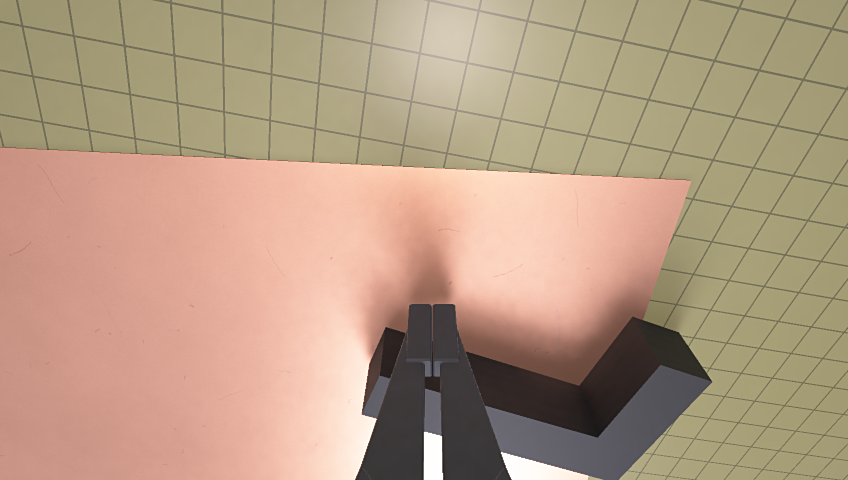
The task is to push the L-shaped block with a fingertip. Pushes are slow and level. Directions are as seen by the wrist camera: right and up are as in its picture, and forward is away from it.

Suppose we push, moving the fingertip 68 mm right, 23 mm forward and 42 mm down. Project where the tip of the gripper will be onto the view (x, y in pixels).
[607, 411]

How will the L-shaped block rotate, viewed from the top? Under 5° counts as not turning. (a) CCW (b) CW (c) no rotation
b

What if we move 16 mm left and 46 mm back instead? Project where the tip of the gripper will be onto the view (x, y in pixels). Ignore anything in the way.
[368, 340]
